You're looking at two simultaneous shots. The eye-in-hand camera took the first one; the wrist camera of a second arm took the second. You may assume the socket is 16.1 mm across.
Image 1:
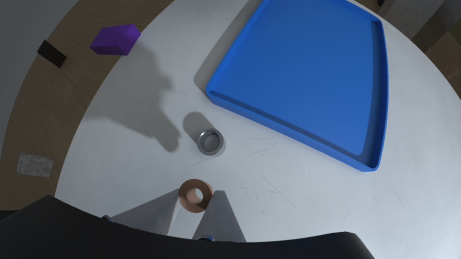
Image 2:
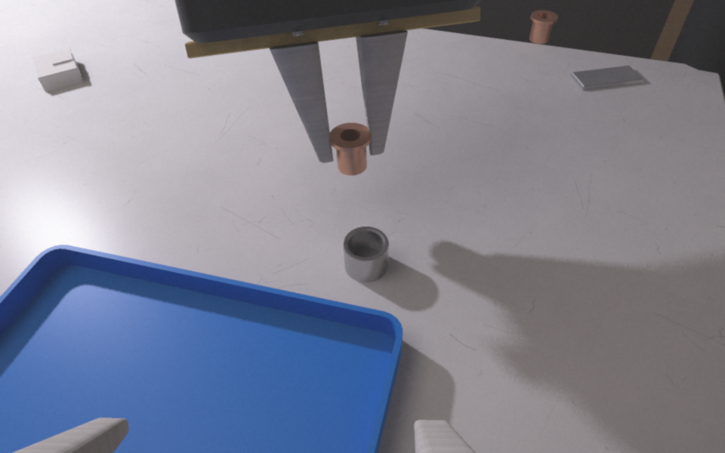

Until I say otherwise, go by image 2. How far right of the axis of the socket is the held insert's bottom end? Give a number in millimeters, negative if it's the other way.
-4.8

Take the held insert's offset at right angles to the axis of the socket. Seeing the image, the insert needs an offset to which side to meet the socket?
The right

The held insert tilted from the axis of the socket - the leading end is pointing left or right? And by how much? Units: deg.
right, 1°

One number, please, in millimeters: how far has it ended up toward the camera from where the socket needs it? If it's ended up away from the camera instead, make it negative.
-35.8 mm

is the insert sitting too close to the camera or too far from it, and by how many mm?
too far from the camera, 35.8 mm
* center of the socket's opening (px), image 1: [209, 141]
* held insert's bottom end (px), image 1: [202, 192]
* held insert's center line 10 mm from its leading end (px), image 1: [198, 194]
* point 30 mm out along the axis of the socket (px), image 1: [199, 132]
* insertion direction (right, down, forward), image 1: [0.09, 0.24, 0.97]
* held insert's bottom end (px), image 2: [352, 165]
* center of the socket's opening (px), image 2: [365, 242]
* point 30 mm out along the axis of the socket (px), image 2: [364, 194]
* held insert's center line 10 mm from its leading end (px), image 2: [351, 149]
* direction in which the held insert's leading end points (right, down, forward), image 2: [0.04, 0.68, 0.73]
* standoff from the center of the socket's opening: 15.5 mm
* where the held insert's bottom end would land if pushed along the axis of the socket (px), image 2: [353, 189]
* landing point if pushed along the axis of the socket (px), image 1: [207, 189]
